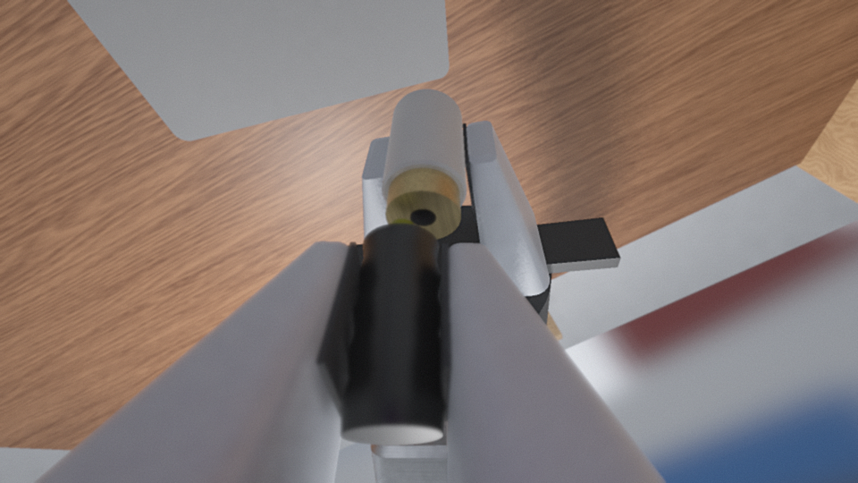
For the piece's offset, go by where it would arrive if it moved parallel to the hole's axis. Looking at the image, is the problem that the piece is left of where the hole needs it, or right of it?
It's left of it.
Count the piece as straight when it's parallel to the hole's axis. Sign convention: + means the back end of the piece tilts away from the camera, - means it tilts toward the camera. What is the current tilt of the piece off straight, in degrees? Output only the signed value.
-2
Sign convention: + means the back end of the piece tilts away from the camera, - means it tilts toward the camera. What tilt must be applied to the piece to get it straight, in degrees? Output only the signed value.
+2
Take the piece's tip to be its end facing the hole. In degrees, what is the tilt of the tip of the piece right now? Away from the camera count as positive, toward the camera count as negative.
+2°
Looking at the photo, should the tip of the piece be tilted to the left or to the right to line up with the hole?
To the right.
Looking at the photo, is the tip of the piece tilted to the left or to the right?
To the left.
